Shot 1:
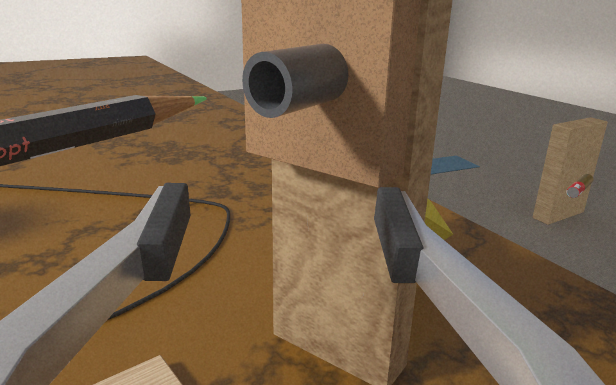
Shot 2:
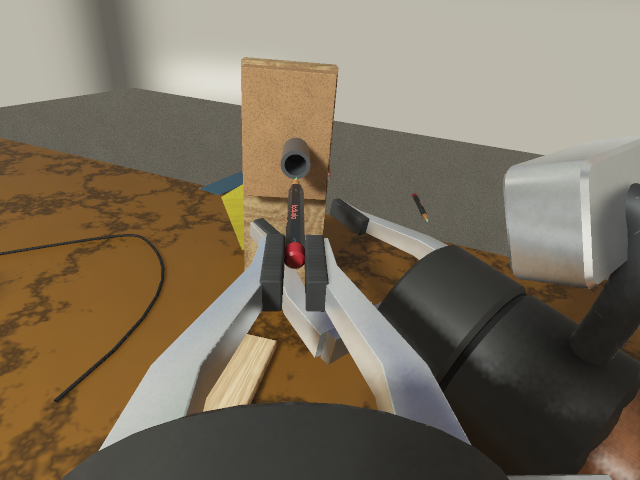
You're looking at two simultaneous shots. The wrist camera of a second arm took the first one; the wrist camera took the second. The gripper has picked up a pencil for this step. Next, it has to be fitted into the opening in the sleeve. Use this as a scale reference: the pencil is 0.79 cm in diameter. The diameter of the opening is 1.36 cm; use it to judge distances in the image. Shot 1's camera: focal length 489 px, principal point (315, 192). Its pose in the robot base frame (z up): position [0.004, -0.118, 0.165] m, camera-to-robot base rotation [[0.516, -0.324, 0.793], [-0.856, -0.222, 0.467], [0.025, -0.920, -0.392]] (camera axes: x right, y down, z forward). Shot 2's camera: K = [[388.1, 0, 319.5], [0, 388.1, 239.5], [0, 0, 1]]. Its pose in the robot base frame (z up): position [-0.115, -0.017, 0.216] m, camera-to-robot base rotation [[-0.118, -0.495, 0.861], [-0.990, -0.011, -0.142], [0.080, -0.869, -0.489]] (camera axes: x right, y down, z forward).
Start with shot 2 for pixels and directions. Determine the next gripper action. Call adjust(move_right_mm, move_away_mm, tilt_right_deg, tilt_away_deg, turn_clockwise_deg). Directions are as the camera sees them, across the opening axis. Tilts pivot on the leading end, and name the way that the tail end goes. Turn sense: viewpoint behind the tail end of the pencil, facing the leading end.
adjust(-0.7, 0.3, 0, 0, 0)
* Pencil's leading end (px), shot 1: (205, 98)
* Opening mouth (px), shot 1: (266, 85)
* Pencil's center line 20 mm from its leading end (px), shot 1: (135, 113)
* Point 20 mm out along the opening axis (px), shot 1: (214, 96)
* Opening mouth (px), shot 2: (295, 165)
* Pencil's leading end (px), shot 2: (296, 178)
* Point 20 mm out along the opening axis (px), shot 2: (295, 176)
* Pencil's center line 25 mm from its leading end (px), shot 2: (296, 195)
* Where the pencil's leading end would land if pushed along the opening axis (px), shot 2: (296, 164)
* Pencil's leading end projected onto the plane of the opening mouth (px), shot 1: (268, 84)
